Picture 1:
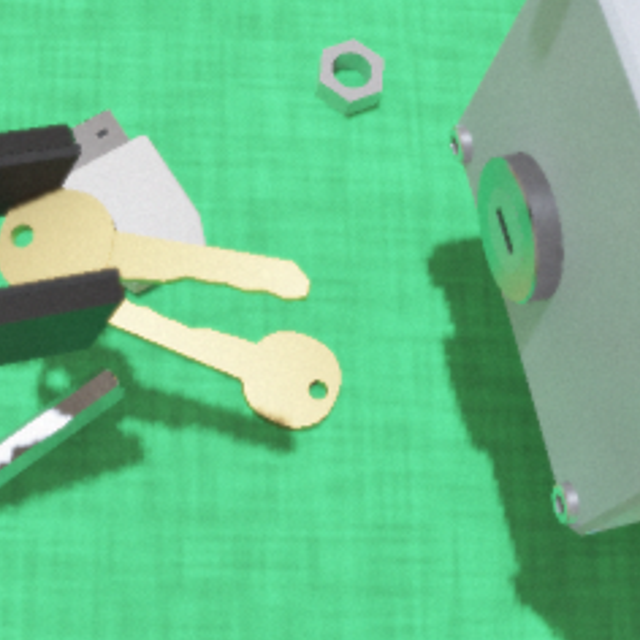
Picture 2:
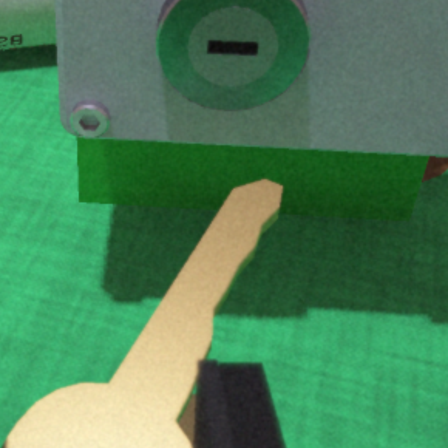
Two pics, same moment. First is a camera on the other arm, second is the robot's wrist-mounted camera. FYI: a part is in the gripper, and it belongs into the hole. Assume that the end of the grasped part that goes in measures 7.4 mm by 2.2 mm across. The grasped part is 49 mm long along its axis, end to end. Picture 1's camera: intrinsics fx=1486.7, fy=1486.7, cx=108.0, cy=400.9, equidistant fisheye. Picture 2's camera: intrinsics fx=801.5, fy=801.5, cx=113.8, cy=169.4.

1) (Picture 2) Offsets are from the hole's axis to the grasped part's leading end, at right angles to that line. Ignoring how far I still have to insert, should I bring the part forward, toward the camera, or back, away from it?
I should bring it forward.
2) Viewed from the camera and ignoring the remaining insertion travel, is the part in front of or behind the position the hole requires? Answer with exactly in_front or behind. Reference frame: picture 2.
behind
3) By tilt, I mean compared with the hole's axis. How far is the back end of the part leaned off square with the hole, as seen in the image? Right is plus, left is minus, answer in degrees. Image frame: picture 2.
-28°
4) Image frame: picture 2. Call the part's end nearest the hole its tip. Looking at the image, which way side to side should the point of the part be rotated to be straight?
Left
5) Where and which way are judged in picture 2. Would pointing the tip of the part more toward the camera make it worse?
Yes
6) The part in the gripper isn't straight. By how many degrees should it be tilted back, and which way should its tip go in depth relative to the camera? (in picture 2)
9°, tip away from the camera
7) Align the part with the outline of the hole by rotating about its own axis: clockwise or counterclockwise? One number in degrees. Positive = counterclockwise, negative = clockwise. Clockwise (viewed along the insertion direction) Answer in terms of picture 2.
0
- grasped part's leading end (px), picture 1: (308, 291)
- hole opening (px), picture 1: (504, 230)
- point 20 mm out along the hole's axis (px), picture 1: (384, 252)
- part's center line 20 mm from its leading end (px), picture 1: (179, 267)
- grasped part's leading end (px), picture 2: (273, 188)
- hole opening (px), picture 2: (232, 47)
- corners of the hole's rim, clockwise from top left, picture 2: (207, 39), (259, 42), (257, 56), (206, 53)
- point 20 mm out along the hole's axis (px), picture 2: (237, 122)
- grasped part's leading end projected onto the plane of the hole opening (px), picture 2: (257, 49)
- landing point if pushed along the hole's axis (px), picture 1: (511, 253)
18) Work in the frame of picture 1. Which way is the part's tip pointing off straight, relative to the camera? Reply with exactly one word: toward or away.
toward
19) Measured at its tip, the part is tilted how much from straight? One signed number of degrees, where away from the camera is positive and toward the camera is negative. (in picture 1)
-21°
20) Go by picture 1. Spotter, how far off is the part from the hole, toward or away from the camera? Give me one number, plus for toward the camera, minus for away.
+1.0 mm
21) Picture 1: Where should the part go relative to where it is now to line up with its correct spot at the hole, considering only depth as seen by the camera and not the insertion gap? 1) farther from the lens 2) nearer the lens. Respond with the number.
1
